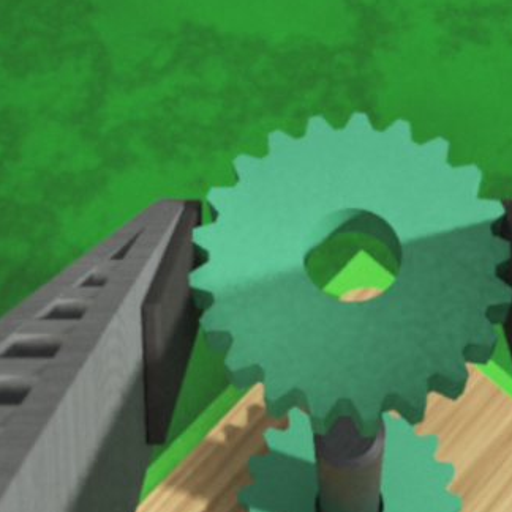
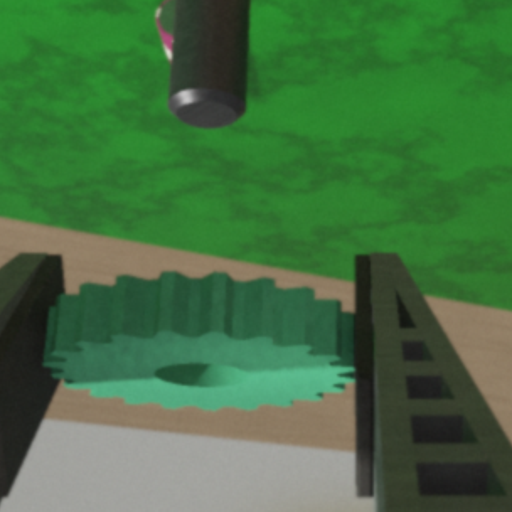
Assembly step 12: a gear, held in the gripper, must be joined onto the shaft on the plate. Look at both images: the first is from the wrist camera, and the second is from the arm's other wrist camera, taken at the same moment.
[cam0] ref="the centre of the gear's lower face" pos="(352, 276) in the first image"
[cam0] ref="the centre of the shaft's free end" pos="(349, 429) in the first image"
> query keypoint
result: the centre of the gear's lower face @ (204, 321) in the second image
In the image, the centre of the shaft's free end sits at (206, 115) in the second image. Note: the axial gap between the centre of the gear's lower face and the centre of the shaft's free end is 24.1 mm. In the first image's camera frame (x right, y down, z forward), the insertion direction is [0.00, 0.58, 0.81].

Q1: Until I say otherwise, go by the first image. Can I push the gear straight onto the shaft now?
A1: Not yet. Move the gear 12.7 mm closer to the camera. Then guide it straight on.
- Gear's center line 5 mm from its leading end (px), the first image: (352, 260)
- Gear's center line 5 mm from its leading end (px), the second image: (202, 358)
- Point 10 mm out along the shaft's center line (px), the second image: (202, 185)
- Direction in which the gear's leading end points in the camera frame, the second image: [0.00, -0.91, 0.42]
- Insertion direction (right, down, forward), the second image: [0.00, -0.91, 0.42]
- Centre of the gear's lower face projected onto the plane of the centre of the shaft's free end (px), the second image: (213, 156)
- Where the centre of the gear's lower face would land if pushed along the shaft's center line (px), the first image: (351, 339)
